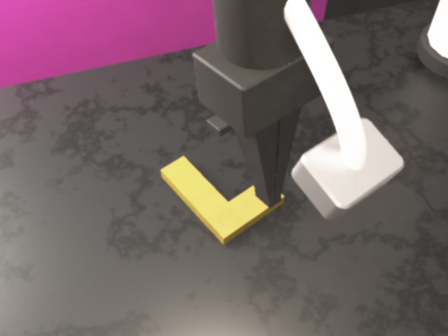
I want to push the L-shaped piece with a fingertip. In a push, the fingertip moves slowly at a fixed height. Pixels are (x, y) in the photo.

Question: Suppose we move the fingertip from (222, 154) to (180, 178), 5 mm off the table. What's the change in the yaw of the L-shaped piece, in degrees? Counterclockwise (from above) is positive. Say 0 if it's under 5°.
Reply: 21
